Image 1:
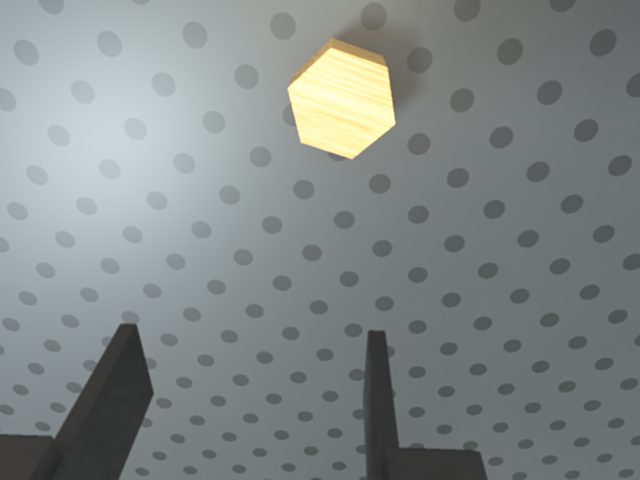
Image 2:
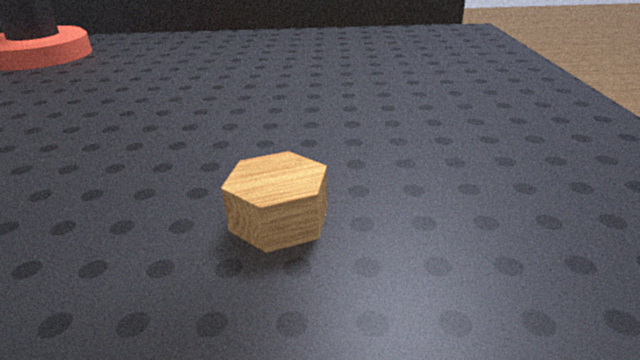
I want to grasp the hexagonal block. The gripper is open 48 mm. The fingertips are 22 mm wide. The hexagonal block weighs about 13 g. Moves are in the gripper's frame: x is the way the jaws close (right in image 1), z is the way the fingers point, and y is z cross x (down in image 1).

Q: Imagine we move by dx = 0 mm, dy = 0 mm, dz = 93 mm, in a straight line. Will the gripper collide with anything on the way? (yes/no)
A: no

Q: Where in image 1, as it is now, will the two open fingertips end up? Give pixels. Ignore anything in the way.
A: [228, 182] and [353, 184]

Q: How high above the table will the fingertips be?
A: 29 mm

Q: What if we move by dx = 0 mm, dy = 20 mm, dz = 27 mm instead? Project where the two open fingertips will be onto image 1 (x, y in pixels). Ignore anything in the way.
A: [191, 341] and [356, 346]

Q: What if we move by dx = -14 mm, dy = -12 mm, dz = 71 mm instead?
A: [171, 175] and [314, 178]
